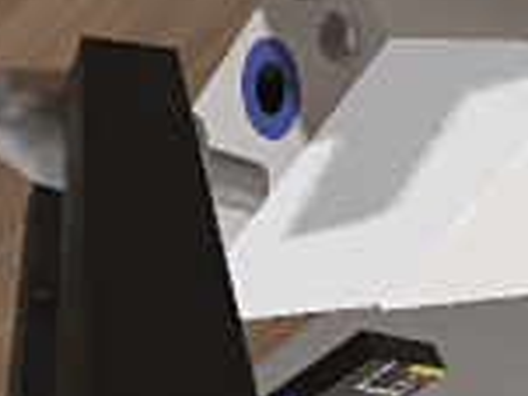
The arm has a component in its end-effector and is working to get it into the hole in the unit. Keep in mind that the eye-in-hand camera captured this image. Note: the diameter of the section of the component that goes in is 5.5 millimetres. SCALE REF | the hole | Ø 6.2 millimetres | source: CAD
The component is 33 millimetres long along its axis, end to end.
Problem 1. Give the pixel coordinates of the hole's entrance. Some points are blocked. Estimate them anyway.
(270, 87)

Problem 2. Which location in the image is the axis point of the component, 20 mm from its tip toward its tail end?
(103, 141)

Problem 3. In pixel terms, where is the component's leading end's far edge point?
(247, 190)

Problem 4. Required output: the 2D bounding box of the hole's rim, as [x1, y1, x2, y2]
[254, 60, 285, 115]

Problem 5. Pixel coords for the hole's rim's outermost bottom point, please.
(272, 115)

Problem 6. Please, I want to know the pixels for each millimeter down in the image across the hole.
8.8

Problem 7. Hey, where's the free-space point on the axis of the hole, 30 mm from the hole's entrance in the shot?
(40, 87)

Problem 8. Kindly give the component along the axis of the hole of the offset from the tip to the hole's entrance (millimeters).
7.9

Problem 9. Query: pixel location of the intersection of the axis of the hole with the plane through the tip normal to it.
(214, 87)

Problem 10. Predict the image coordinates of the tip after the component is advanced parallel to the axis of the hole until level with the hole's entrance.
(318, 187)

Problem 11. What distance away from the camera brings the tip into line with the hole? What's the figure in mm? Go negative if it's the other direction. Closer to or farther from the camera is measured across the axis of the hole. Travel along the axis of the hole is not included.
+7.6

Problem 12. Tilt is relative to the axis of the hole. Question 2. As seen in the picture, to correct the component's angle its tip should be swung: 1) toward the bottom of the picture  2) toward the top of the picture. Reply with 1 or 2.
2

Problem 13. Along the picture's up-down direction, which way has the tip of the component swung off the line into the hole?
Downward
